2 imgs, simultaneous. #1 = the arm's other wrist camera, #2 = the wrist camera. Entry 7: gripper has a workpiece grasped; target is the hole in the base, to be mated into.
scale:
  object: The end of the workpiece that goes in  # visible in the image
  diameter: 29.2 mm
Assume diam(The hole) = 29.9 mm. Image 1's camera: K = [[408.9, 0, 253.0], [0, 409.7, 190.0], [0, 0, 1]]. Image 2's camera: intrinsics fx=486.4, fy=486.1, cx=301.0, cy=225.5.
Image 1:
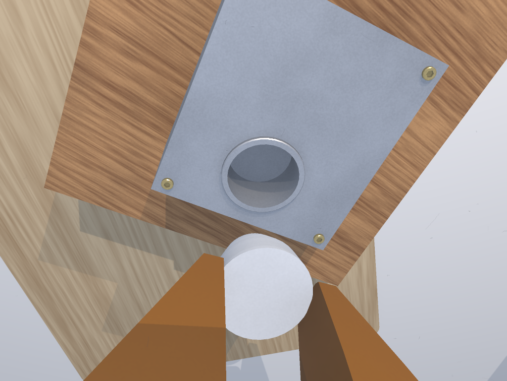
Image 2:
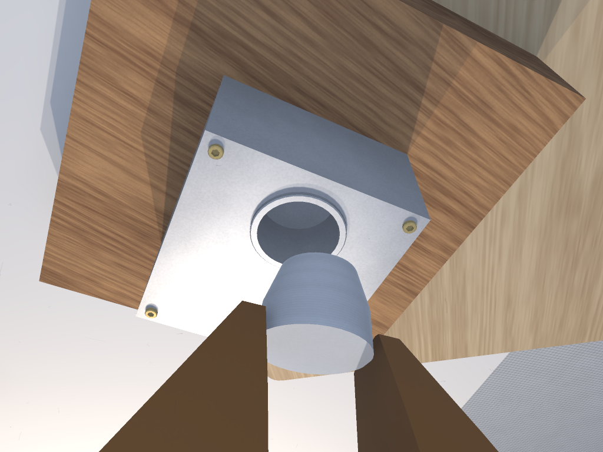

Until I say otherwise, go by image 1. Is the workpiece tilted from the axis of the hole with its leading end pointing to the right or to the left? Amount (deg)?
7 deg left
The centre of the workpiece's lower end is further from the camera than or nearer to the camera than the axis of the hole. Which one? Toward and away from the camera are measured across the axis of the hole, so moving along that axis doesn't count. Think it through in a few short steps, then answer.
Image 1: leading end at (253, 262), hole at (263, 177)
Image 2: leading end at (318, 274), hole at (298, 235)
Let g be the gap along the axis, d the offset away from image 1's camera, and s the offset to the right in image 1
s ≈ -7.2 mm
In image 1 it looks 29.3 mm out along the axis: 0.48 g + 0.87 d + 0.04 s = 29.3
In image 2 it looks 11.0 mm out along the axis: 0.62 g - 0.78 d + 0.08 s = 11.0
Solving: g = 36.3 mm, d = 14.0 mm
So: Further
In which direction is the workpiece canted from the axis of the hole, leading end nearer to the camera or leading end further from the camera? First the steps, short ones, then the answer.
If it were straight, the workpiece would be seen about 40° from end-on
It's seen about 26° from end-on
Its tail end leans 40 - 26 = 14° nearer to the camera, so its leading end points further from the camera
So: Further
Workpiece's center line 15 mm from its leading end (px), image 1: (259, 282)
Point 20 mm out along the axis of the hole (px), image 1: (267, 203)
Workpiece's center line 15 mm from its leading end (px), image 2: (314, 322)
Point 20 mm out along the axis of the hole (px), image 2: (298, 273)
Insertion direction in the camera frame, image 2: [0.00, -0.61, 0.79]
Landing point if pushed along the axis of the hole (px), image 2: (315, 202)
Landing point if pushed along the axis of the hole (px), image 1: (249, 207)
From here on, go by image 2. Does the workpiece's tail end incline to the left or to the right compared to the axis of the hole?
Left
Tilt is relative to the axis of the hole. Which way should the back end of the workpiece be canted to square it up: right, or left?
It should be canted right.
